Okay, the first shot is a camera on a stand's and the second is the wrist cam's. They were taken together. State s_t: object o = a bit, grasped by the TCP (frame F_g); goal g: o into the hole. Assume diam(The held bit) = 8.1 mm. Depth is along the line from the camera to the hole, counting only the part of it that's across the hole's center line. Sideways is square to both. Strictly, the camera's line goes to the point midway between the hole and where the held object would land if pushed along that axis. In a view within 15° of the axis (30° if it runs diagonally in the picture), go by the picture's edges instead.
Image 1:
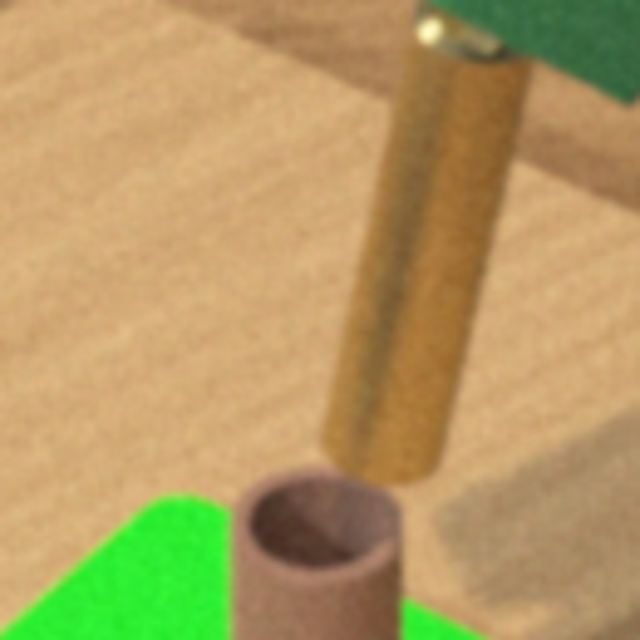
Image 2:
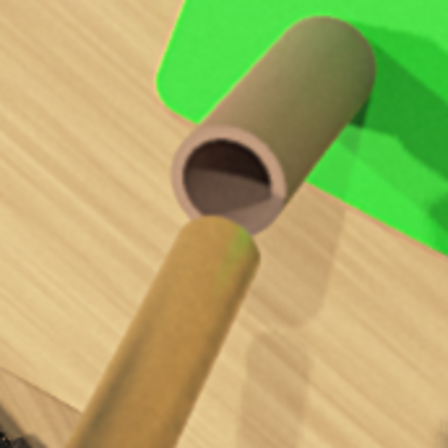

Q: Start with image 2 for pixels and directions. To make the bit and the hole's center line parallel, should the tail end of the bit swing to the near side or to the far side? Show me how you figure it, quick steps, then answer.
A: If it were straight, the bit would be seen about 34° from end-on
It's seen about 40° from end-on
Its tail end leans 40 - 34 = 6° to the far side, so its leading end points to the near side
=> Near side
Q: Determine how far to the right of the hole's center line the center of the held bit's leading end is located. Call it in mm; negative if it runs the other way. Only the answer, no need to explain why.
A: 3.3
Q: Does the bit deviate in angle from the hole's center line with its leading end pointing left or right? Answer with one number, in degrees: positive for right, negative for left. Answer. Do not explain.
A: -8
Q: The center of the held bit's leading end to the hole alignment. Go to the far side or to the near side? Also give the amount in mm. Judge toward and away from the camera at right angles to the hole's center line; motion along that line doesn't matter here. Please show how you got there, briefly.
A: Image 2: leading end at (220, 247), hole at (226, 183)
Image 1: leading end at (379, 454), hole at (316, 523)
Let g be the gap along the axis, d the offset away from image 2's camera, and s the offset to the right in image 2
s ≈ 3.3 mm
In image 2 it looks 4.8 mm out along the axis: 0.53 g + 0.85 d - 0.02 s = 4.8
In image 1 it looks 4.4 mm out along the axis: 0.75 g - 0.5 d + 0.43 s = 4.4
Solving: g = 5.5 mm, d = 2.3 mm
=> Near side, 2.3 mm
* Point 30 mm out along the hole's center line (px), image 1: (319, 156)
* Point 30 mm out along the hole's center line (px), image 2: (95, 340)
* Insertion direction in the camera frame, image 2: [0.43, -0.55, 0.71]
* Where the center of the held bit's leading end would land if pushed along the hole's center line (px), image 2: (240, 221)
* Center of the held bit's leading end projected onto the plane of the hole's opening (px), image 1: (378, 519)
